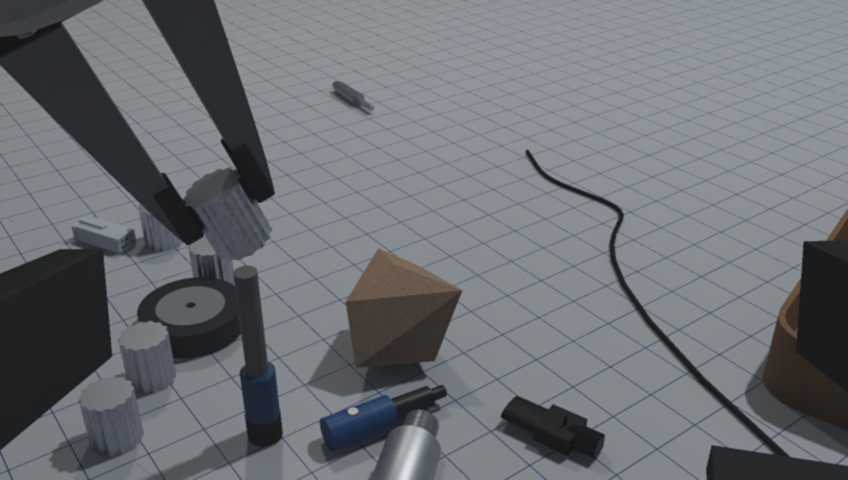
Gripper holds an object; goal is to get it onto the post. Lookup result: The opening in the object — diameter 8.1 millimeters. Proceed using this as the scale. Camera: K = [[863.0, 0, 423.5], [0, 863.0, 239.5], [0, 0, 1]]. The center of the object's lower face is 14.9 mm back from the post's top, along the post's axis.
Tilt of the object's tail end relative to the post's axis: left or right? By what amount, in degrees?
Left, 21 degrees
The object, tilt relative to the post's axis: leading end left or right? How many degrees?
Right, 21 degrees
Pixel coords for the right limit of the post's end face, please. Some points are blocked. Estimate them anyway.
(257, 270)
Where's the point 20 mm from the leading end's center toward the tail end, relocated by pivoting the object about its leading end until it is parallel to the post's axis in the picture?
(237, 182)
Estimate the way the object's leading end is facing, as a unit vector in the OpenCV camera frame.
[0.32, 0.73, 0.61]
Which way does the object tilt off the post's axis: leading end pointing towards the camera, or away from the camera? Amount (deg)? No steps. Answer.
Away, 4 degrees
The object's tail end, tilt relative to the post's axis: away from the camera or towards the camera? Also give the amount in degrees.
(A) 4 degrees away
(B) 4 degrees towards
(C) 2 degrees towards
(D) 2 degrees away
B
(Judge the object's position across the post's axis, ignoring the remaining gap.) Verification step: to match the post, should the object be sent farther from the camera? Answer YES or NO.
YES
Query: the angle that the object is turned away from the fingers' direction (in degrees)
0 degrees
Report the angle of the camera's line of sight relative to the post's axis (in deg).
58 degrees
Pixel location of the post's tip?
(245, 271)
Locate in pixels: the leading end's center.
(244, 240)
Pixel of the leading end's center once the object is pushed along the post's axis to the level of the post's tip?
(249, 280)
